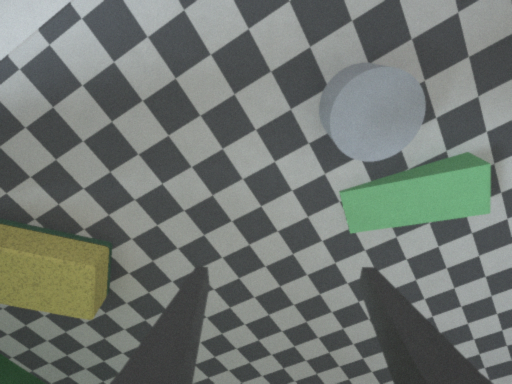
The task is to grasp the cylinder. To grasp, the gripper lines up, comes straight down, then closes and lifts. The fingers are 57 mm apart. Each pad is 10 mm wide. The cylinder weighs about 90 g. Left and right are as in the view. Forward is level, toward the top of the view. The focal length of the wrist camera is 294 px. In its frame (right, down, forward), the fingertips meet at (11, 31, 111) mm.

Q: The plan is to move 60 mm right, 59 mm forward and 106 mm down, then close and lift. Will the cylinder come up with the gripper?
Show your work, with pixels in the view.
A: Open fingertips: (326, 76) and (421, 76)
Their height above the table: 32 mm
Way in: clear.
The fingers overlap it by 5 mm from their tips.
They meet a corner or a slope.
That's too steep for friction to hold.
Answer: No.
